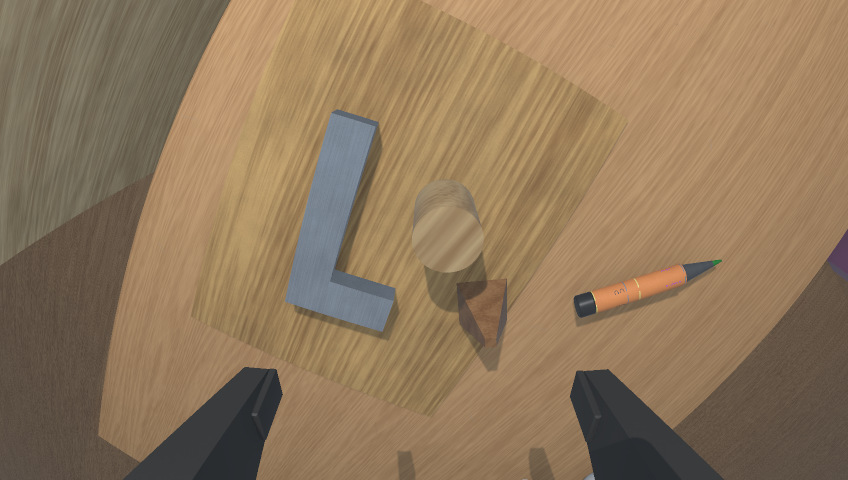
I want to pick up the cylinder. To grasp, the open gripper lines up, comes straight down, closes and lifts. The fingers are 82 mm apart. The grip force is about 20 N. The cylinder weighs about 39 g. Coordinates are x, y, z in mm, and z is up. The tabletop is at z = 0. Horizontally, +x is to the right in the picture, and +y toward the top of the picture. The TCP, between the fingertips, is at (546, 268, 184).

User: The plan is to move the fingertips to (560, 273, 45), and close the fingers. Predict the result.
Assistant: It slips out as the fingers close.
